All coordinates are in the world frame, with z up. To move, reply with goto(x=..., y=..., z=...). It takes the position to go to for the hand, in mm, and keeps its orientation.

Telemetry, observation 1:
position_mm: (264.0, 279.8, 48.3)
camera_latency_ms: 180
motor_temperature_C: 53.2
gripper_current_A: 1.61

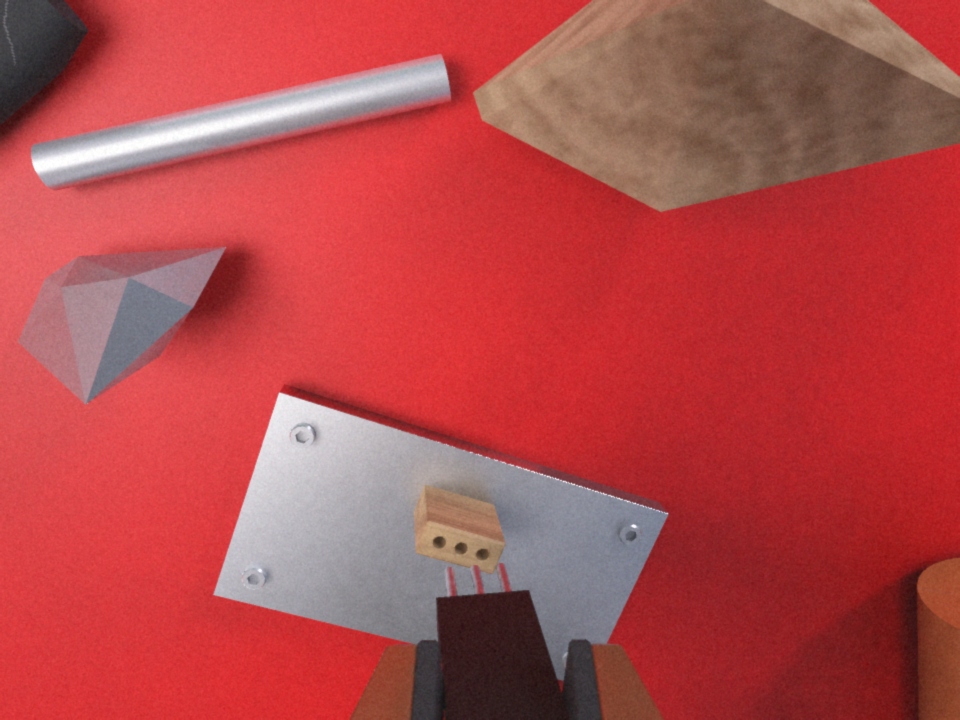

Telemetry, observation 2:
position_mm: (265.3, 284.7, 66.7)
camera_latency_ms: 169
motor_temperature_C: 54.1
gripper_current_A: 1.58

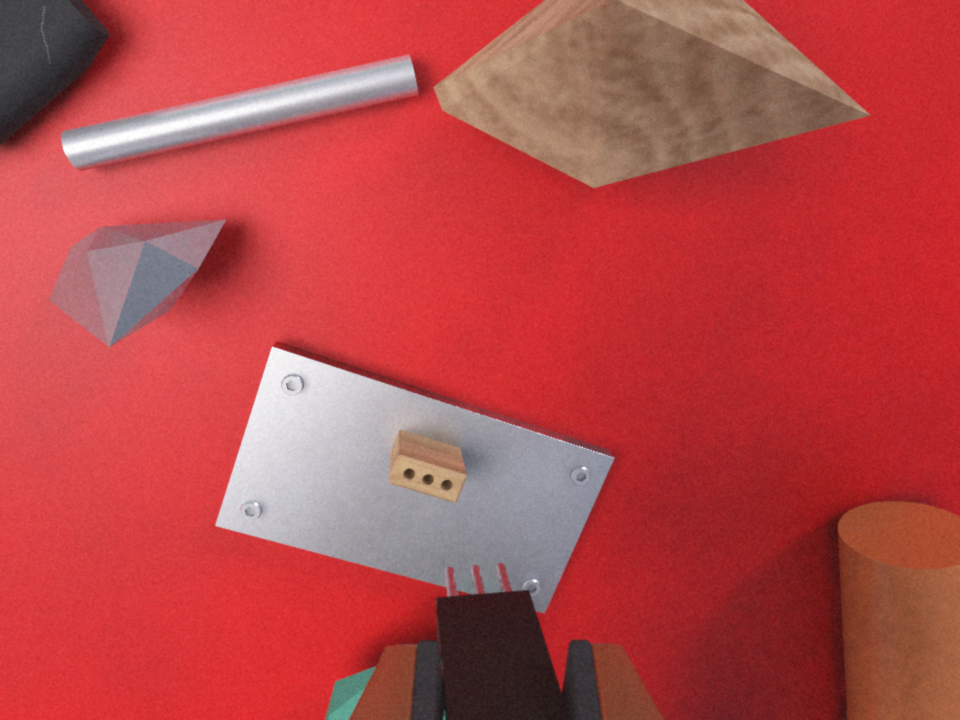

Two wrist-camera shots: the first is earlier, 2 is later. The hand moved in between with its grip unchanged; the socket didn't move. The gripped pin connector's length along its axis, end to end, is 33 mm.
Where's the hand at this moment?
(265.3, 284.7, 66.7)

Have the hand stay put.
goto(x=265.3, y=284.7, z=66.7)

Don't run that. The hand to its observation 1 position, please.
goto(x=264.0, y=279.8, z=48.3)
